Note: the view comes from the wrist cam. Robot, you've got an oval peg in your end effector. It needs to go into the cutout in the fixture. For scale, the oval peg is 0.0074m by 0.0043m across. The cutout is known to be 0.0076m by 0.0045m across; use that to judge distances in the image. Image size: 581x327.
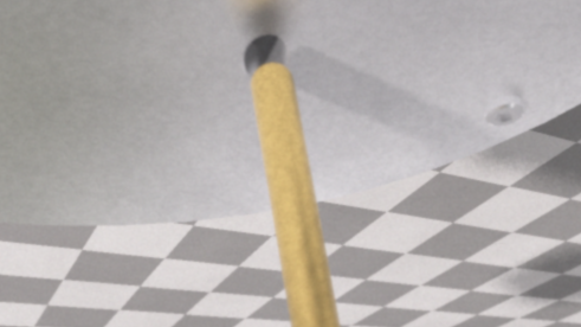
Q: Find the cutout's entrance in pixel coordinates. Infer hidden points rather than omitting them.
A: (266, 60)

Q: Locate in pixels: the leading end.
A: (272, 85)

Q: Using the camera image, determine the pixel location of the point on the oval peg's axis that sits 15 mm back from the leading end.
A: (297, 221)

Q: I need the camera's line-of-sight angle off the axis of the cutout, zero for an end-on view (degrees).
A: 53

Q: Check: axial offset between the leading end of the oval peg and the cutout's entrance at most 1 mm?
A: No

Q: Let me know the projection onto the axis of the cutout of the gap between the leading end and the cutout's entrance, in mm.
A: 3.8

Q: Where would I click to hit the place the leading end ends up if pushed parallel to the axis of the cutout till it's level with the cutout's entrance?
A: (269, 53)

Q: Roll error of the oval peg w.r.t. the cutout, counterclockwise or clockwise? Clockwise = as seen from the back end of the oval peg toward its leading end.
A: Counterclockwise

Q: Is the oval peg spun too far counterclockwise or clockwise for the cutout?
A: Counterclockwise

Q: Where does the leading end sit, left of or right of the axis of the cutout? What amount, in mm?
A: 0.4 mm right

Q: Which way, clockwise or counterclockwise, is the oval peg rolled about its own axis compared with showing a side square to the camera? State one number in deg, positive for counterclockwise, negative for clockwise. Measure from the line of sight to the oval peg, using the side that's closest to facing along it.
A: -2

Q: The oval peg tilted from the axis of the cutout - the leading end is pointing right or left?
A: Left

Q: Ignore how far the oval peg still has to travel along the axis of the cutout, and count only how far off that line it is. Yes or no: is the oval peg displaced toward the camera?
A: Yes

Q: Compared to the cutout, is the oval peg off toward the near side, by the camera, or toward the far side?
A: Toward the near side, 1.1 mm.
